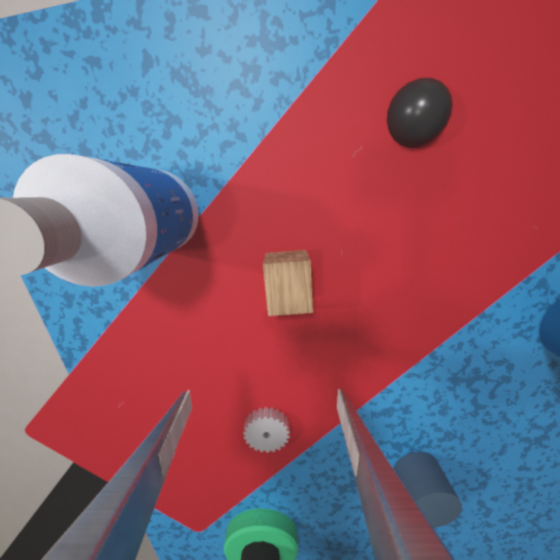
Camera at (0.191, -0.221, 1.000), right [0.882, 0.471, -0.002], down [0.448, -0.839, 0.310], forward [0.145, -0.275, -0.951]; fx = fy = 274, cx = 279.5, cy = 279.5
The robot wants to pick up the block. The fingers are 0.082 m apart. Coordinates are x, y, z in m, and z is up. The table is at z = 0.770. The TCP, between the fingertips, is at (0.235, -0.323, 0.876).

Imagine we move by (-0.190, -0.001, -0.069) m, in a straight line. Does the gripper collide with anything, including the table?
Yes.

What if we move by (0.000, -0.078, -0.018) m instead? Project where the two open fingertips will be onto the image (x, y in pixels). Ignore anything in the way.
(156, 459) and (273, 459)

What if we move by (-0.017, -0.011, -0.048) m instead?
(183, 352) and (296, 351)

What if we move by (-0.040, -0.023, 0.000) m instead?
(108, 401) and (254, 400)

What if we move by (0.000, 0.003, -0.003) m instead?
(194, 391) and (339, 390)
